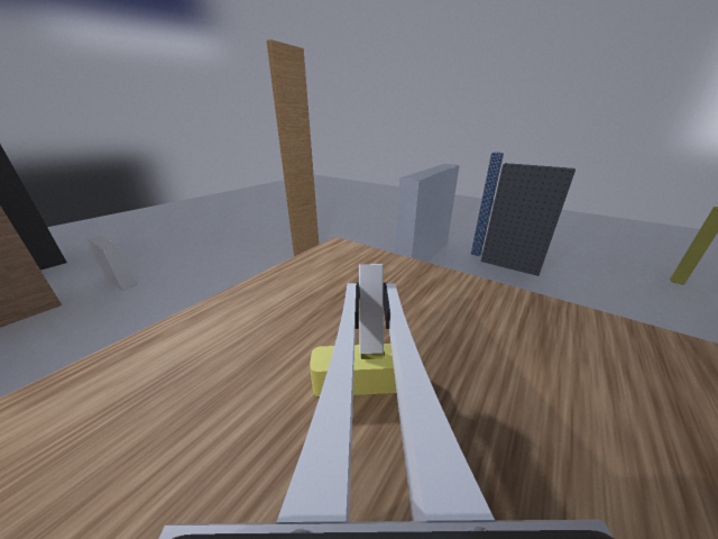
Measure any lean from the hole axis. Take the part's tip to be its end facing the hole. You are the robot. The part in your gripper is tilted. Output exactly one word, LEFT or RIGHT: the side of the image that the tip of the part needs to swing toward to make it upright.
LEFT
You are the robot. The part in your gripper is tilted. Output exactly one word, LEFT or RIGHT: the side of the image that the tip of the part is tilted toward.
RIGHT
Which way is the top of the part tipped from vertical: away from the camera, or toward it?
away
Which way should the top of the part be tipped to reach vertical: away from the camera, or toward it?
toward
